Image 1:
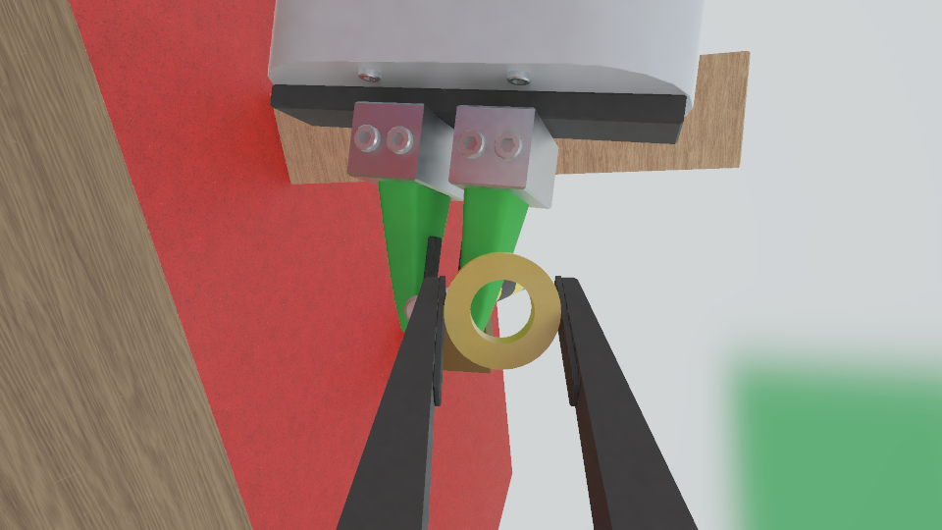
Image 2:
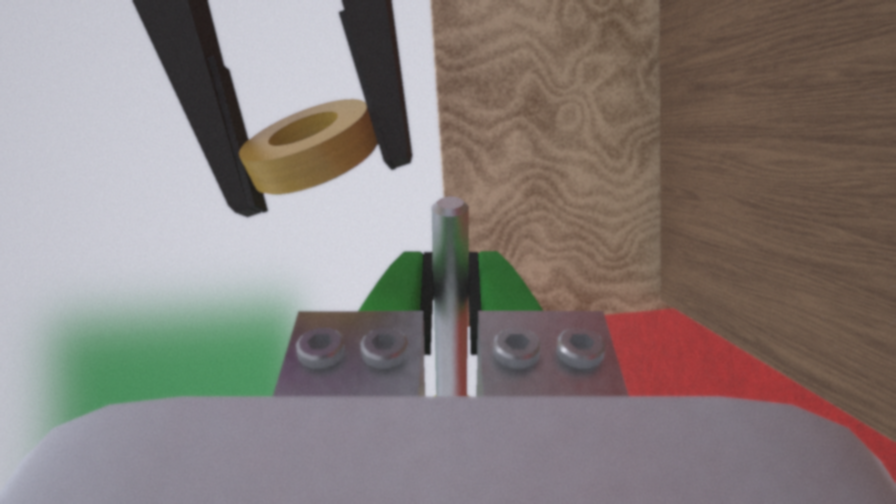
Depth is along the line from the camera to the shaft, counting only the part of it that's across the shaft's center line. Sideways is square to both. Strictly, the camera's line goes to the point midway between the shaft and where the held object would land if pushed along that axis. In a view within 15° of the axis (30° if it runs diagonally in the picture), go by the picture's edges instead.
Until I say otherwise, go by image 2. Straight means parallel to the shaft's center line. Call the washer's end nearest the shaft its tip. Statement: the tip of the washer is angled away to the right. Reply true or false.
true
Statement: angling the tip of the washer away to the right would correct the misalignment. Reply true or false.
false
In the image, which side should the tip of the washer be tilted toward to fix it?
Left
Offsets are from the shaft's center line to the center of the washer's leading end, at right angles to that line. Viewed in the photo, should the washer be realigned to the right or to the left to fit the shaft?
Right
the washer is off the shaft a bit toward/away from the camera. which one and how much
toward, 3 mm
